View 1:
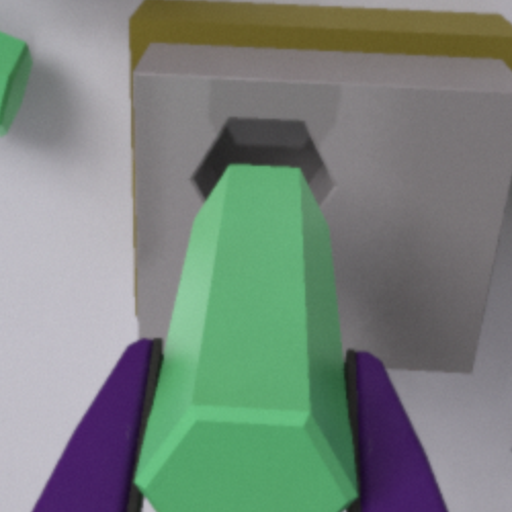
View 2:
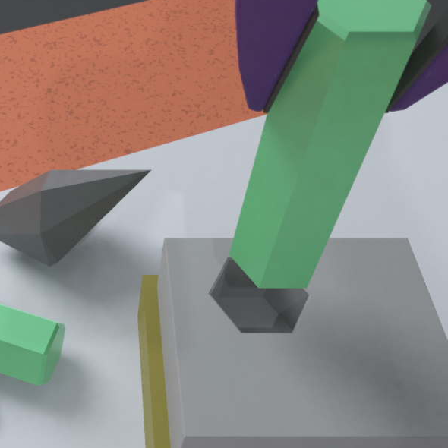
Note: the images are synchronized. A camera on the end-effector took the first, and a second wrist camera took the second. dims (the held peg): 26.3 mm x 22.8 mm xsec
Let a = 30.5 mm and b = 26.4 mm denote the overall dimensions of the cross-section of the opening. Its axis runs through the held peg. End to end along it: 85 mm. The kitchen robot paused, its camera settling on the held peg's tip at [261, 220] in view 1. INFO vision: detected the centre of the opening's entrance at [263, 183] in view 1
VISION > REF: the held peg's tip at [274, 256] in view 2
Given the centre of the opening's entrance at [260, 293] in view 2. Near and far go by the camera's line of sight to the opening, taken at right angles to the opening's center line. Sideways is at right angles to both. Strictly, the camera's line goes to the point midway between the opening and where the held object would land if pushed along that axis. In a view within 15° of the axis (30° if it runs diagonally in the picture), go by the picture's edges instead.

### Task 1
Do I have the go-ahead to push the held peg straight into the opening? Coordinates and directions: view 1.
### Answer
Yes. It's lined up and straight, so slide it straight in.
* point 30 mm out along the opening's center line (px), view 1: [260, 238]
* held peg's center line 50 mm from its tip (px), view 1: [254, 347]
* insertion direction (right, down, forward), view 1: [0.06, -0.52, 0.85]
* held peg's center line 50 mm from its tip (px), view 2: [319, 130]
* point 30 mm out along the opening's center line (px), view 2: [281, 234]
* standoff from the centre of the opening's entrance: 19.9 mm
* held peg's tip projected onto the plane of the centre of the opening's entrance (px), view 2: [260, 294]
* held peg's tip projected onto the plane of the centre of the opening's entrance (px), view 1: [263, 185]
